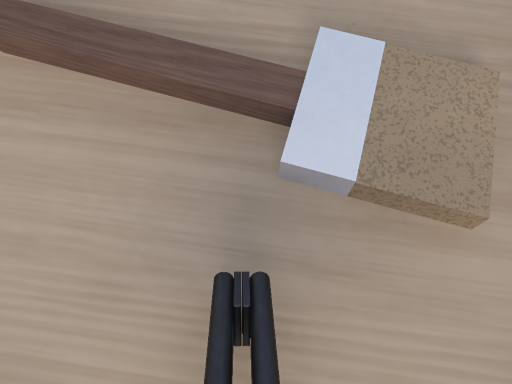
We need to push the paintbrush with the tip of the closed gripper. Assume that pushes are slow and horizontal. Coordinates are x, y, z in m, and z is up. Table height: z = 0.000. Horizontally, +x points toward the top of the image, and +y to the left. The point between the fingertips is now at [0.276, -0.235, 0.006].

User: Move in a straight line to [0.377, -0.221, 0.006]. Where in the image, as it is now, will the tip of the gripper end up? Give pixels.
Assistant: [211, 37]

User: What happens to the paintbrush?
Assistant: It slides, and turns clockwise by about 20° (seen from above).

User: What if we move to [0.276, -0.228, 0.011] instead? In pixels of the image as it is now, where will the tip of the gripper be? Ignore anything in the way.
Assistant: [219, 287]

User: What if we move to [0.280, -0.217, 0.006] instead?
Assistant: [186, 274]
